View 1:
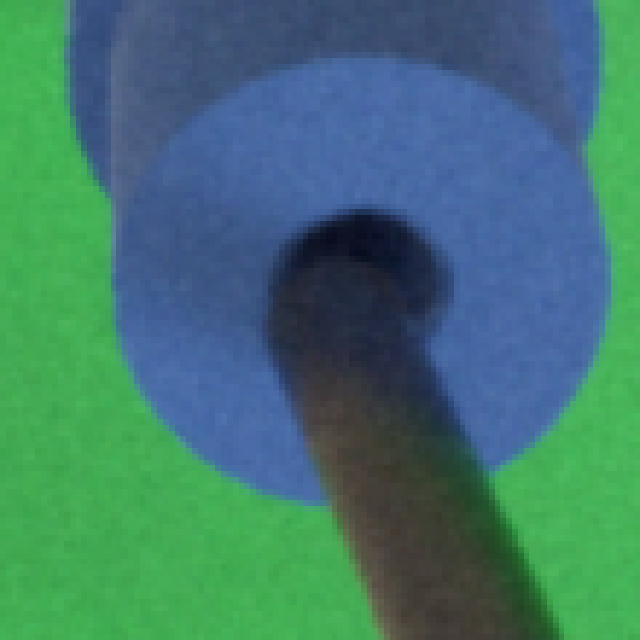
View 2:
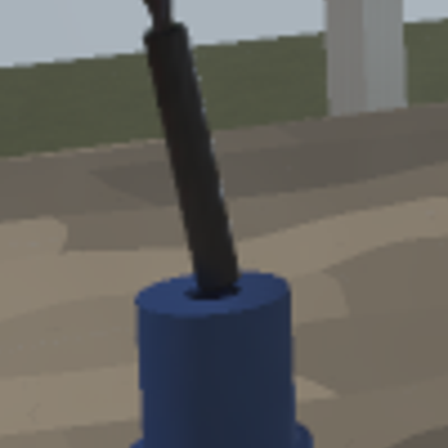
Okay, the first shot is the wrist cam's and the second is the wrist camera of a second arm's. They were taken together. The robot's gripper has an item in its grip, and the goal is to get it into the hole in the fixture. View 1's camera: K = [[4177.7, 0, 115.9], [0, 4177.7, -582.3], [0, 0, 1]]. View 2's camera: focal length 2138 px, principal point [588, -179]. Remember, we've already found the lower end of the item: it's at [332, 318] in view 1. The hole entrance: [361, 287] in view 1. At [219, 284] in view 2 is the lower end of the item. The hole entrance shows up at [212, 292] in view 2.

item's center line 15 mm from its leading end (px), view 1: [420, 520]
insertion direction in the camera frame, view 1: [0.00, -0.28, 0.96]
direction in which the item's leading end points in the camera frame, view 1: [-0.16, -0.27, 0.95]
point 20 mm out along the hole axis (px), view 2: [205, 138]
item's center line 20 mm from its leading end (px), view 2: [187, 136]
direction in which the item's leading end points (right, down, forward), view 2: [0.18, 0.97, 0.12]
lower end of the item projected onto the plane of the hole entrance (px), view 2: [220, 288]
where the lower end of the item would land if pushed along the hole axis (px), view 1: [331, 312]
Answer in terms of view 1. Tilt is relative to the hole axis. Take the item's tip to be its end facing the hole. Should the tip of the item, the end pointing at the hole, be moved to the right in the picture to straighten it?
Yes
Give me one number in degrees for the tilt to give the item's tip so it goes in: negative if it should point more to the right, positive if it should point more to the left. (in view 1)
-9.1°
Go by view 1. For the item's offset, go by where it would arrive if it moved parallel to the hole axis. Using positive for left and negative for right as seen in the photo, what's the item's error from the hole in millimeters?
+1.3 mm
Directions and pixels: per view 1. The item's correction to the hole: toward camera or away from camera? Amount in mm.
Toward camera, 0.9 mm.
